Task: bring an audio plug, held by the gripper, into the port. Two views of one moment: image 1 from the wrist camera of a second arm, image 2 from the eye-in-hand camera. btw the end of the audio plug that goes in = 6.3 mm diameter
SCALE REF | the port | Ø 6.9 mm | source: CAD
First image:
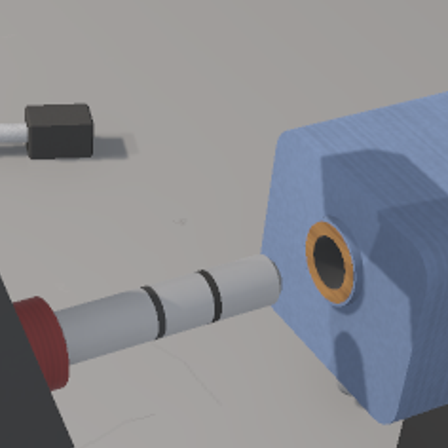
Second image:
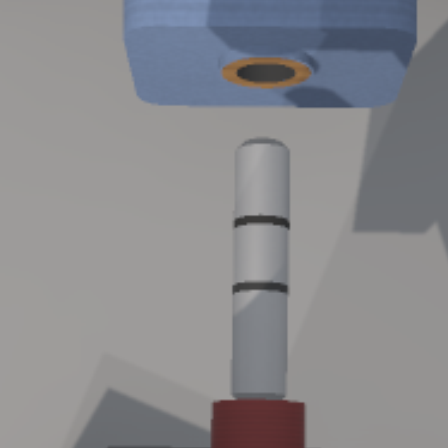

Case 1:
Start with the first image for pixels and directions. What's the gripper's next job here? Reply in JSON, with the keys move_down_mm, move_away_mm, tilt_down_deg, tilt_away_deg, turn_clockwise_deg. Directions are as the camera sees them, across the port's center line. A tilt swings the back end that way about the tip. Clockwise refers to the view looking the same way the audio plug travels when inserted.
{"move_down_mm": 0.2, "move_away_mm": -0.2, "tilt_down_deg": 0, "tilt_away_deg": 0, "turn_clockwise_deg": 0}
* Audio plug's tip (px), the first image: [272, 277]
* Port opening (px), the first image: [329, 262]
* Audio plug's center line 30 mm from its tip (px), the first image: [48, 342]
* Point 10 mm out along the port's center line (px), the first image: [260, 282]
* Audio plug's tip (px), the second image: [262, 143]
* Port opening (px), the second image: [266, 72]
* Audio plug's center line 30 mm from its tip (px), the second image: [258, 403]
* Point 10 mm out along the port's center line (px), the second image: [264, 159]
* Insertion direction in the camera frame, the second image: [0.01, -1.00, 0.02]
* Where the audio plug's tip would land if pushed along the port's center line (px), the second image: [263, 72]
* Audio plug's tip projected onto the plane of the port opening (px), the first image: [328, 261]
